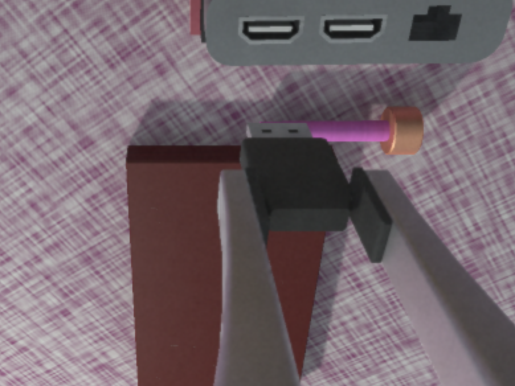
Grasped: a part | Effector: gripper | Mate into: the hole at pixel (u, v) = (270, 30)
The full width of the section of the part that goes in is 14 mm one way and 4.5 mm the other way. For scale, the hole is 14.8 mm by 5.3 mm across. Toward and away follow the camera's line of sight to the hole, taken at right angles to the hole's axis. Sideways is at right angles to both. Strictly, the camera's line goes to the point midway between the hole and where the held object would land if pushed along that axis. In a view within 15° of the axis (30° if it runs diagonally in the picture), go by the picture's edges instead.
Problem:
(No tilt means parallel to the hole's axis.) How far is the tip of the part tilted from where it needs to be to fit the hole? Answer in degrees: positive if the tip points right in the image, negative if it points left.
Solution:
-2°

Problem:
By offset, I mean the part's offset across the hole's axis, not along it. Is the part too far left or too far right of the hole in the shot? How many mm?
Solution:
Left, 6.3 mm

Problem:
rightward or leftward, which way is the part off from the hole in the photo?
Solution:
leftward

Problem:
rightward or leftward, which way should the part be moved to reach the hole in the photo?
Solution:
rightward

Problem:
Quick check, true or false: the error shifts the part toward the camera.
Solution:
False

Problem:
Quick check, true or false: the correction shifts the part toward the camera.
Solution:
True

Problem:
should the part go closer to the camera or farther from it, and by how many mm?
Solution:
closer to the camera, 13.7 mm
